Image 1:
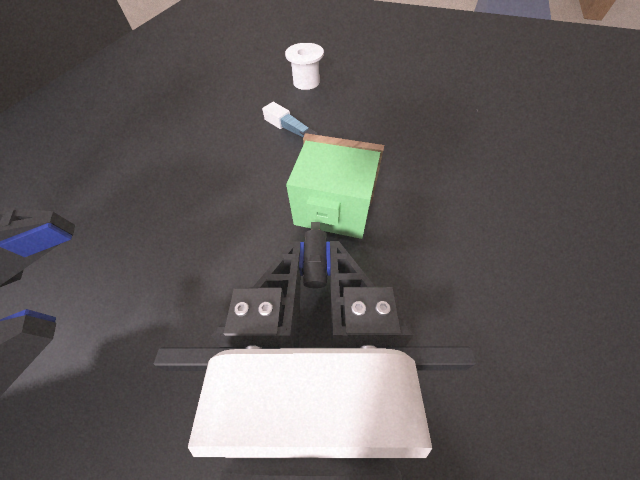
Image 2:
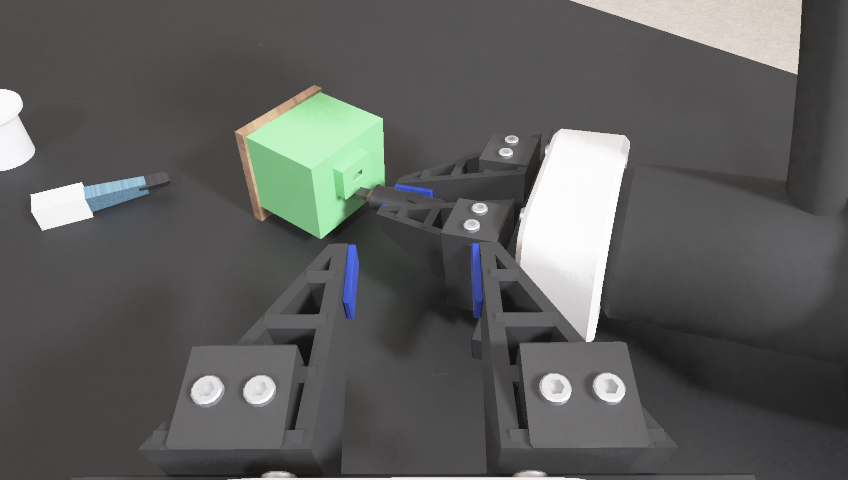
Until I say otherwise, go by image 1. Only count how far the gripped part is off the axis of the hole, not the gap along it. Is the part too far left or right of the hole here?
left
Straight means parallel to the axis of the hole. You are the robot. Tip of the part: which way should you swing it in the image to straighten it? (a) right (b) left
a
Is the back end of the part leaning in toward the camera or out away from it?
toward
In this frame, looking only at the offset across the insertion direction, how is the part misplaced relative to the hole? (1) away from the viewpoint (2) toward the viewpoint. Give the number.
1
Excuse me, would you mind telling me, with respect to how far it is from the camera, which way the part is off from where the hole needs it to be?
Too far from the camera
